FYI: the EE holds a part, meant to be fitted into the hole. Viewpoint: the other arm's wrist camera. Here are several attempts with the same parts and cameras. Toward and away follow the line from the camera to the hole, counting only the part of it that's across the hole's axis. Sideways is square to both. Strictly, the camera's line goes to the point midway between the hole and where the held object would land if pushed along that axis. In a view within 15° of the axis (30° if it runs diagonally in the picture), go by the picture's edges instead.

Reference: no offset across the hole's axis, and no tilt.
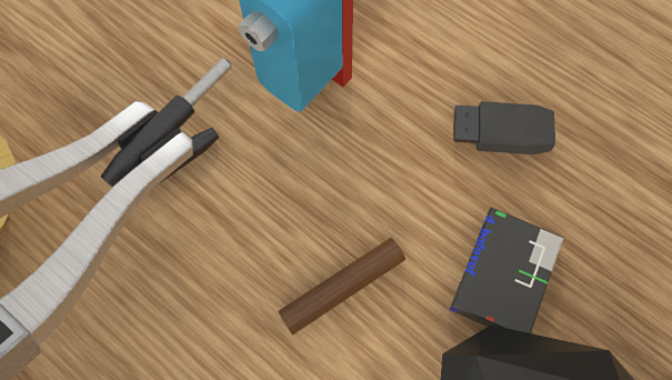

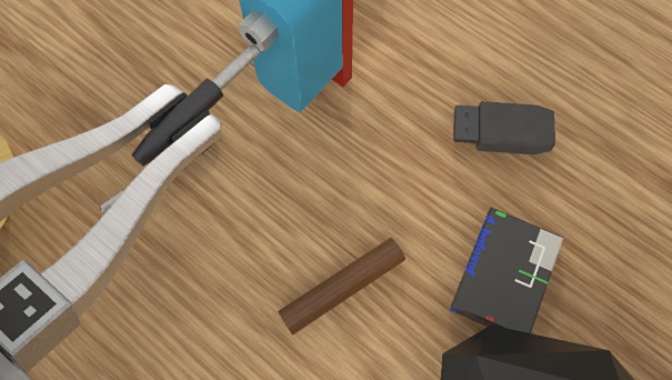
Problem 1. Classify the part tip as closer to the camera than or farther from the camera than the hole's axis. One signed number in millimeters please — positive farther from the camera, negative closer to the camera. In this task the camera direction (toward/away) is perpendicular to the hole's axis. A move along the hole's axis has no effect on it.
2.3

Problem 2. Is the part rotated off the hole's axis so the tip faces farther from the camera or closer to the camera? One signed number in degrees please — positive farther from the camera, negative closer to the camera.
-1

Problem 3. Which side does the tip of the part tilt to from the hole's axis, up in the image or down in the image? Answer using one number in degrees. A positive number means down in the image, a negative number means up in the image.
2

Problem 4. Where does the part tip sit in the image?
(256,48)

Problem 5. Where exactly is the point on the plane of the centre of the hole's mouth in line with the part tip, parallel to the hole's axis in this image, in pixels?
(256,47)

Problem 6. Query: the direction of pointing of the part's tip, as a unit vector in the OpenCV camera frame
[0.65, -0.70, 0.30]

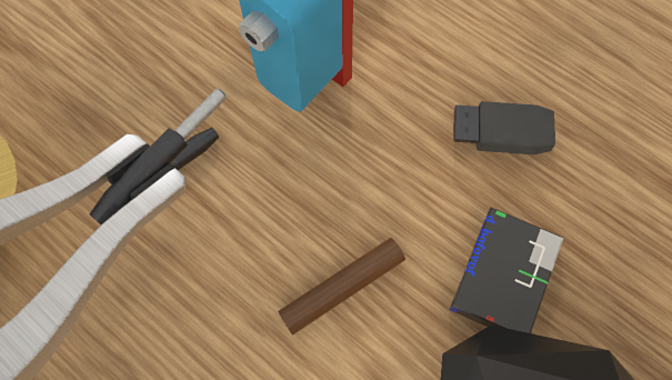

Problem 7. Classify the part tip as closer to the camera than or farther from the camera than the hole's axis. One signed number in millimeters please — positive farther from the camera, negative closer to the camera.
-6.2

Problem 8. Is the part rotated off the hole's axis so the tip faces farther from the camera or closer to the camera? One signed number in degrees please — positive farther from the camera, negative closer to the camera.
0

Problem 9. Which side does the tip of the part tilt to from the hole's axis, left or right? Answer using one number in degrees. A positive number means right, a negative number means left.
0

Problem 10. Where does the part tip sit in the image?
(222,92)

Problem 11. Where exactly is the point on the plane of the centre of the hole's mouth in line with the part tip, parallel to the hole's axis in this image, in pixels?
(268,46)

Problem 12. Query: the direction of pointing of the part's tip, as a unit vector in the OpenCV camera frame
[0.63, -0.71, 0.31]

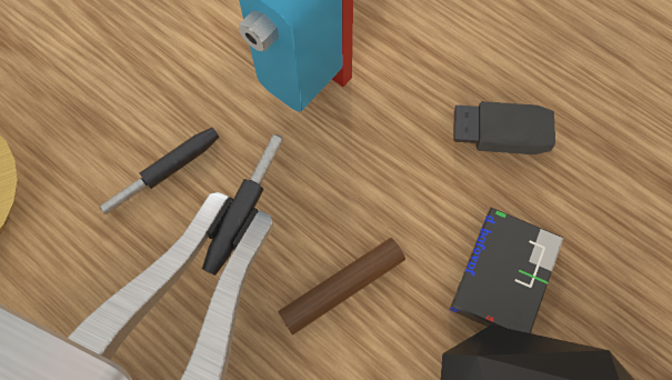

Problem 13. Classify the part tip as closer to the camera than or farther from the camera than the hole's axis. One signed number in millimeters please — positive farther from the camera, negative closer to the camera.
20.5

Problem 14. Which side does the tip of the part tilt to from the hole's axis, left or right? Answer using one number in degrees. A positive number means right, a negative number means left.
-15

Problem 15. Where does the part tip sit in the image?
(278,136)

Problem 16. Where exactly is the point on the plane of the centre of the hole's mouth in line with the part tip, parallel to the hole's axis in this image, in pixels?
(299,114)

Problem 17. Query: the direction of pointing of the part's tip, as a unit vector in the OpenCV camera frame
[0.41, -0.86, 0.29]

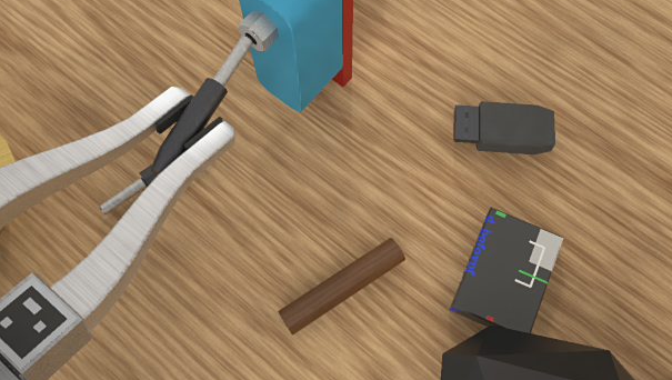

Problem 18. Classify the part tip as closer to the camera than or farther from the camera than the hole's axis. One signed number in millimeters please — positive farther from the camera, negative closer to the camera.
-1.0

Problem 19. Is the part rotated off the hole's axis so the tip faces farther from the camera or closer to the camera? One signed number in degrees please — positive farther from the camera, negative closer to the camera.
5

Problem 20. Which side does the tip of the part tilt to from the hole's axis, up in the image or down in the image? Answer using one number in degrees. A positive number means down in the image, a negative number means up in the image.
-10

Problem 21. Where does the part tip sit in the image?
(248,38)

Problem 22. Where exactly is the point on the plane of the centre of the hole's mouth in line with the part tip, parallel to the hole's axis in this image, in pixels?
(250,36)

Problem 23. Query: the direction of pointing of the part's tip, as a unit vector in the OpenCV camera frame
[0.46, -0.82, 0.35]

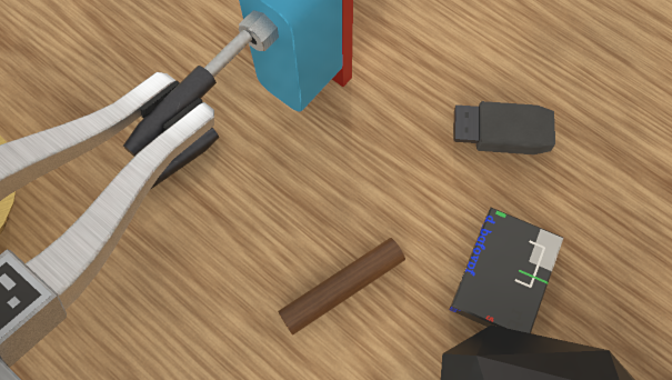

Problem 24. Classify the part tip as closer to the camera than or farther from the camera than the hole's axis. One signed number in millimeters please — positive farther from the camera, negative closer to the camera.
-2.7

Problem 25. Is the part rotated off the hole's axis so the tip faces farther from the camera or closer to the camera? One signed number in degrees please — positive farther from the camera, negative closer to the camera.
0

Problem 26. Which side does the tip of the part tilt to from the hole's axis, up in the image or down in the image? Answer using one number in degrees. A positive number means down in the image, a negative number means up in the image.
0

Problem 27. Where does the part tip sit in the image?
(248,33)

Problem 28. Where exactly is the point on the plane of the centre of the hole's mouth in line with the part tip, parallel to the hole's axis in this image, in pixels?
(249,32)

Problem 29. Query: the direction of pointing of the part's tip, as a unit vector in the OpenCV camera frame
[0.63, -0.71, 0.31]

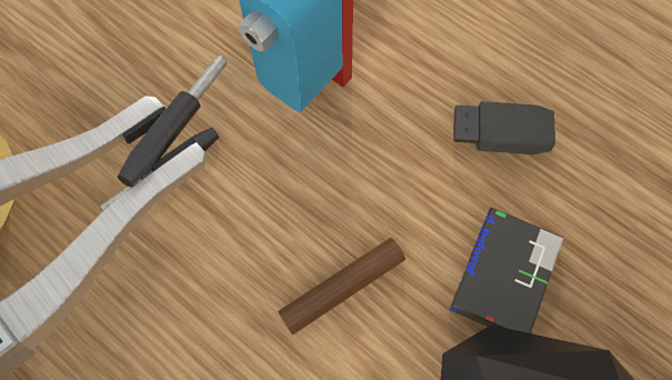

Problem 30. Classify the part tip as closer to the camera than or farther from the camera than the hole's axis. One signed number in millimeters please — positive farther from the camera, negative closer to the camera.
4.5

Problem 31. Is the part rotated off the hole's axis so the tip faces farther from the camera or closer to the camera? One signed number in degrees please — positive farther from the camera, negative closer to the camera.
15

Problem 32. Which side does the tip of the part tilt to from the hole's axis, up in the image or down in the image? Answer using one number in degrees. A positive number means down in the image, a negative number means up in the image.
-6

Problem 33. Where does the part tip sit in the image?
(222,59)

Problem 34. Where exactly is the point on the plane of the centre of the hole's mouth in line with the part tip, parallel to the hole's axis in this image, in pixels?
(243,38)

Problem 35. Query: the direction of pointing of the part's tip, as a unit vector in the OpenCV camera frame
[0.44, -0.73, 0.52]

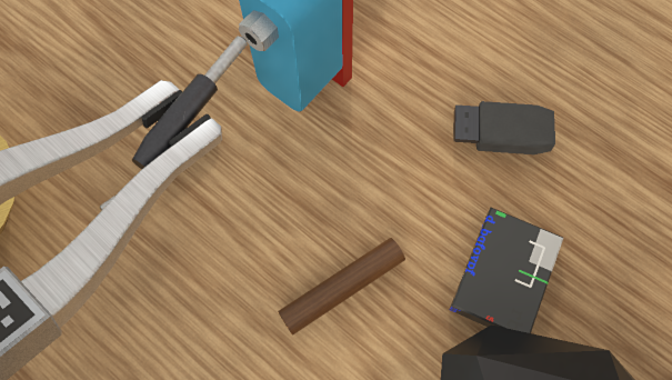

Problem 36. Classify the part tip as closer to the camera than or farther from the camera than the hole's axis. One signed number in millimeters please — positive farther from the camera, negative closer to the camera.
-1.0

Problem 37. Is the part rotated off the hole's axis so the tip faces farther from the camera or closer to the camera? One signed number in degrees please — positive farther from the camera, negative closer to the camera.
8

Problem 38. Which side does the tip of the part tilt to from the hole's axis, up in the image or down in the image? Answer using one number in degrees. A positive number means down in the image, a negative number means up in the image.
-5

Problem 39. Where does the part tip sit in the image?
(242,39)

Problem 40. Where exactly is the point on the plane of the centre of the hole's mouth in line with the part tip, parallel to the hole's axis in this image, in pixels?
(248,34)

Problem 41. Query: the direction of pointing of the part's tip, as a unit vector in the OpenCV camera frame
[0.51, -0.75, 0.42]
